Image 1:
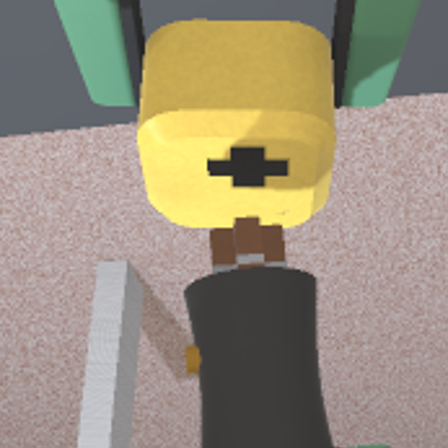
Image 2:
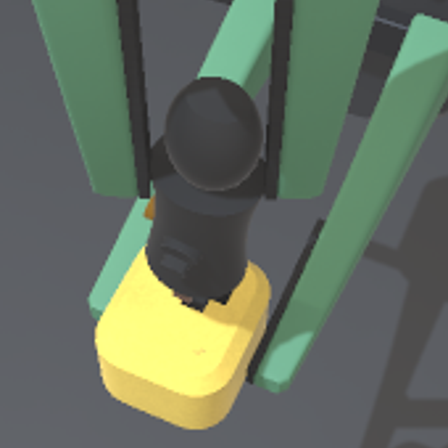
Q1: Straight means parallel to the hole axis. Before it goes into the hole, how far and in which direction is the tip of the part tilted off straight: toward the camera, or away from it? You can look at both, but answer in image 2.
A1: 5° away from the camera
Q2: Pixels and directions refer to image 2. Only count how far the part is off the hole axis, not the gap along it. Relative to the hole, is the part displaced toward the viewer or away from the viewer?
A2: Toward the viewer
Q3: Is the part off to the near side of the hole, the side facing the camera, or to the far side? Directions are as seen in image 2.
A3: near
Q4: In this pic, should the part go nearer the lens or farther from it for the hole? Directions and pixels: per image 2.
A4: Farther
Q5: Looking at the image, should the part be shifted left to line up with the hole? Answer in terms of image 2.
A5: No
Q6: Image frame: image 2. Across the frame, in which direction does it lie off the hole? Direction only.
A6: left
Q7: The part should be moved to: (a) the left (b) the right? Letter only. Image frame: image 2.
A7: b
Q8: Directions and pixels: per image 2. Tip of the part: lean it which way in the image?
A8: Right
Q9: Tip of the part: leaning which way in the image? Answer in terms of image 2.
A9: Left
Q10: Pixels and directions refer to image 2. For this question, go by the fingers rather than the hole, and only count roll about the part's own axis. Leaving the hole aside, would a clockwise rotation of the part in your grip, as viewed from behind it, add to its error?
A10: Yes
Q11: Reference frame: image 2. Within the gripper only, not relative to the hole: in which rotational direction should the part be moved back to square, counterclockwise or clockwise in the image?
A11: Counterclockwise
